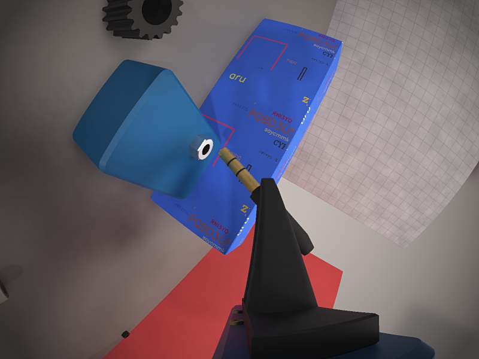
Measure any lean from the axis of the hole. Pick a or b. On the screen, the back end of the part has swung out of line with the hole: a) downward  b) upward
a
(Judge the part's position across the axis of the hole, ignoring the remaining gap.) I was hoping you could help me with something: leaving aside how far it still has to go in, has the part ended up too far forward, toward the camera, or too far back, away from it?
back
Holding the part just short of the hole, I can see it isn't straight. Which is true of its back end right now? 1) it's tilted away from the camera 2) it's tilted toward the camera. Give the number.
2
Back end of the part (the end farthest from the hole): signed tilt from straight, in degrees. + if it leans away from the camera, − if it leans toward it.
-3°
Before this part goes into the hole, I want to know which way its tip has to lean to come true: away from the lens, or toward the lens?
Toward the lens
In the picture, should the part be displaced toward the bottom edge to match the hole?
Yes
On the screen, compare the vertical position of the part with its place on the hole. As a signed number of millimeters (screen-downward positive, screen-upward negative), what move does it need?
+3.7 mm
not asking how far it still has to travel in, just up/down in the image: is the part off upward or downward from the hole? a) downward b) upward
b
